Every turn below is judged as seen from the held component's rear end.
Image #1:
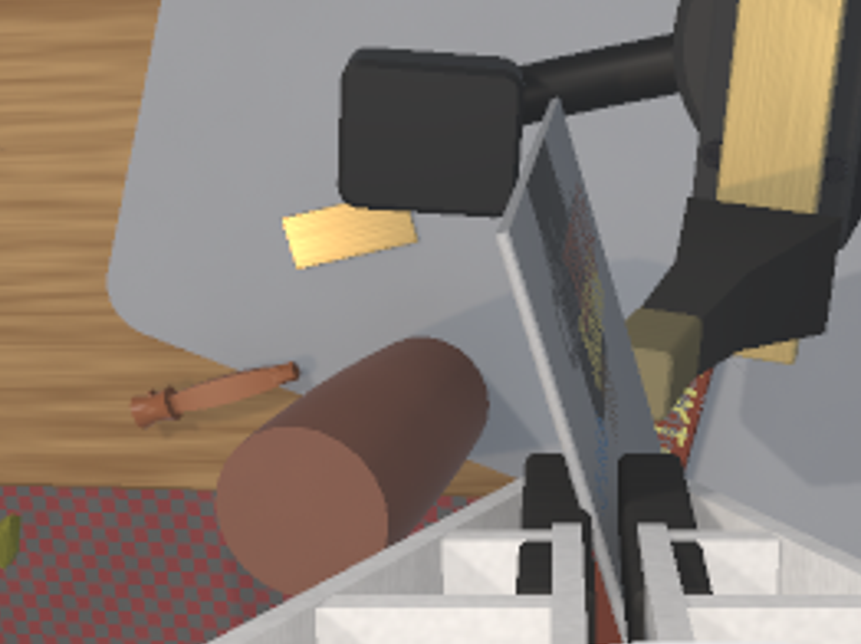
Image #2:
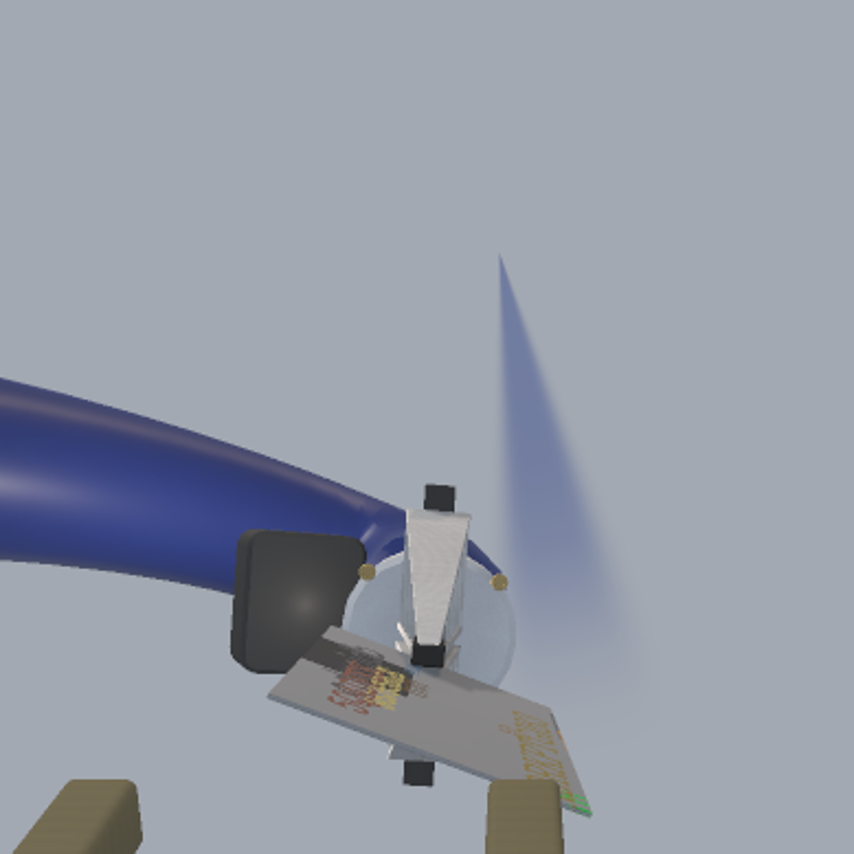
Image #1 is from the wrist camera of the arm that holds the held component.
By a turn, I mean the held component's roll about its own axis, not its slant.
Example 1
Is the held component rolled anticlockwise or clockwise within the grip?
Anticlockwise
